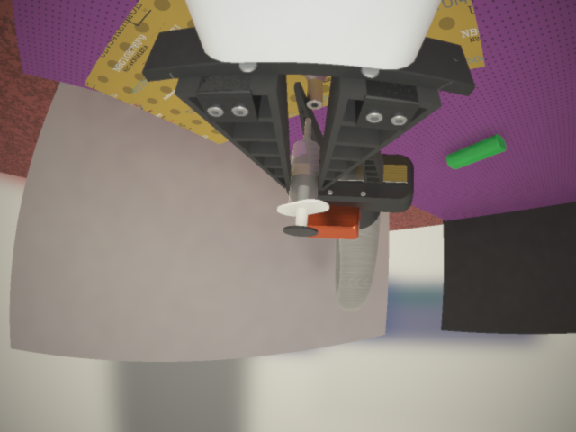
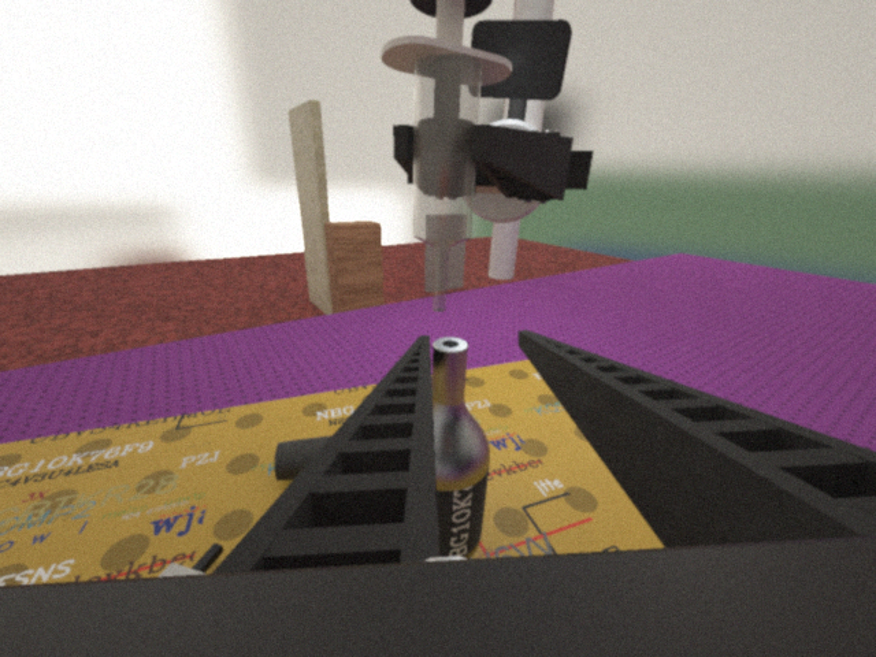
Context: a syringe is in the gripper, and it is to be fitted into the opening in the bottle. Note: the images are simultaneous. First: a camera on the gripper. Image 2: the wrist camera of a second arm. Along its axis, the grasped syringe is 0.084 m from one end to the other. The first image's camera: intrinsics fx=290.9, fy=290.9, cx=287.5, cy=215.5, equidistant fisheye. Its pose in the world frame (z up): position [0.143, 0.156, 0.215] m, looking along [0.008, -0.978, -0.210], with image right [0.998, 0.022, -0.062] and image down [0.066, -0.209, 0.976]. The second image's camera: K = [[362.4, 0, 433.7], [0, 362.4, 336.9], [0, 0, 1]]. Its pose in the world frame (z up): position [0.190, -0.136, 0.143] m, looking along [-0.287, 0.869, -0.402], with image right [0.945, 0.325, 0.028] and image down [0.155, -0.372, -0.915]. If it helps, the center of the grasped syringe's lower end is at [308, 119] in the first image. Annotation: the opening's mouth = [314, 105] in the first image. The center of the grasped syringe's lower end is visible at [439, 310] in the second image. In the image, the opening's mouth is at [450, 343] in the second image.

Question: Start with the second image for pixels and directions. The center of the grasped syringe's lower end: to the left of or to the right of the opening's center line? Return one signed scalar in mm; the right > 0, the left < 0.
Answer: -4.4
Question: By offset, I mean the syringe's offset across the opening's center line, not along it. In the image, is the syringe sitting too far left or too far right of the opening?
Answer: Left
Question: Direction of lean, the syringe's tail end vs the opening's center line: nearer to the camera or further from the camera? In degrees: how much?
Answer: 5° further
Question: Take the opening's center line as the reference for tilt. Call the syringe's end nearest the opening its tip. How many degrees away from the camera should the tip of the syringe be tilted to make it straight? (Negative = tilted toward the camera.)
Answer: 5°
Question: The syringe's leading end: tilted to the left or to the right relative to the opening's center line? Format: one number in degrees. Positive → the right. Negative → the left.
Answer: 0
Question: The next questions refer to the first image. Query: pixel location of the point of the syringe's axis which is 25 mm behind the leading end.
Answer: [306, 148]
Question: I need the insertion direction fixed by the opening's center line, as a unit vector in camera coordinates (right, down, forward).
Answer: [0.06, -0.98, 0.21]
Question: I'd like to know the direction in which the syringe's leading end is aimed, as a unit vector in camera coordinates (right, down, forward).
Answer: [0.08, -0.95, 0.29]
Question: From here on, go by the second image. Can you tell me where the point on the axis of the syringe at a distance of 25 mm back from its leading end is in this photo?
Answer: [442, 231]
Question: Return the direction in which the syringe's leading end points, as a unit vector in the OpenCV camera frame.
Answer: [-0.03, 0.95, 0.32]
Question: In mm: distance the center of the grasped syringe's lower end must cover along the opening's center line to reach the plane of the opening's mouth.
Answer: 12.1 mm
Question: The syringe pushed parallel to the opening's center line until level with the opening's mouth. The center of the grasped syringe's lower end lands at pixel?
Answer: [437, 343]
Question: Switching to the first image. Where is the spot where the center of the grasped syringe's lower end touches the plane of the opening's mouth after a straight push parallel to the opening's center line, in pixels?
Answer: [308, 106]
